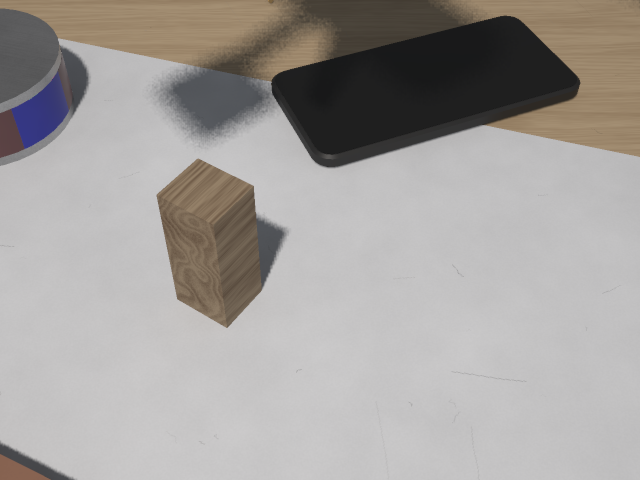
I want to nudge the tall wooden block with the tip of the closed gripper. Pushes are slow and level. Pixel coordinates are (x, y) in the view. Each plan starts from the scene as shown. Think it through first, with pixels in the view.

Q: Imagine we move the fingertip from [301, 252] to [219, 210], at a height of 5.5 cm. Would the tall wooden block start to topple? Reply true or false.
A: Center of mass: [212, 246]
The push is 5.5 cm up, and the edge of the base is 1.3 cm past the center of mass.
Tipping takes table friction over about 0.2, and most tables have more.
Answer: true

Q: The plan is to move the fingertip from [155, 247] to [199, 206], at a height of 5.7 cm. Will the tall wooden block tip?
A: Center of mass: [212, 246]
The push is 5.7 cm up, and the edge of the base is 1.2 cm past the center of mass.
Tipping takes table friction over about 0.2, and most tables have more.
Answer: Yes.
